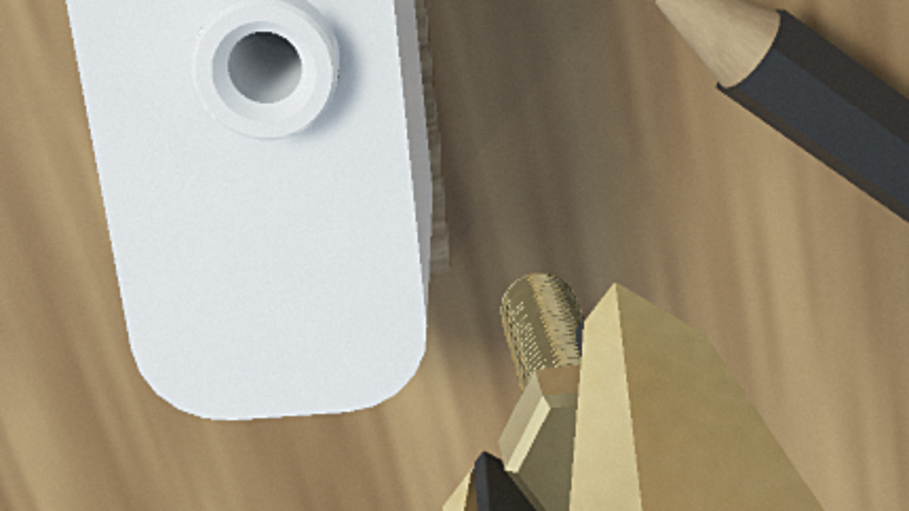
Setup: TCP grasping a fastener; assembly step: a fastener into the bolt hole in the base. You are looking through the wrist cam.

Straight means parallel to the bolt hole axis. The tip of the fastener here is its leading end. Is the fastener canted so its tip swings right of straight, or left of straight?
Left
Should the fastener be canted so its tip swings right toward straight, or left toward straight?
Right
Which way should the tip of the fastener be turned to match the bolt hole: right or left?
Right
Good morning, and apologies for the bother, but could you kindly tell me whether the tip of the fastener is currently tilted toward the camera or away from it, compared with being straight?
Away
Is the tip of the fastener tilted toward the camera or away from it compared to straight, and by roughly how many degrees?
Away from the camera, 7°
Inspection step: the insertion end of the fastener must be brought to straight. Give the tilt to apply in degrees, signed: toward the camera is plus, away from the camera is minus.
7°
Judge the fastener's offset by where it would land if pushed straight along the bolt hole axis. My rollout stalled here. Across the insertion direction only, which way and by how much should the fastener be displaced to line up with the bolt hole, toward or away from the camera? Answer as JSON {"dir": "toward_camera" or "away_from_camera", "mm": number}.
{"dir": "toward_camera", "mm": 8.7}
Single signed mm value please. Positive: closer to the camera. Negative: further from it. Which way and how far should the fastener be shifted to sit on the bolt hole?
8.7
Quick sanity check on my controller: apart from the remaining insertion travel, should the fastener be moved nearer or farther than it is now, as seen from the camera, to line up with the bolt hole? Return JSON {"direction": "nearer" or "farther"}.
{"direction": "nearer"}
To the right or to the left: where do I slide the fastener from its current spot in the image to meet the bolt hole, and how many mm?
To the left, 23.8 mm
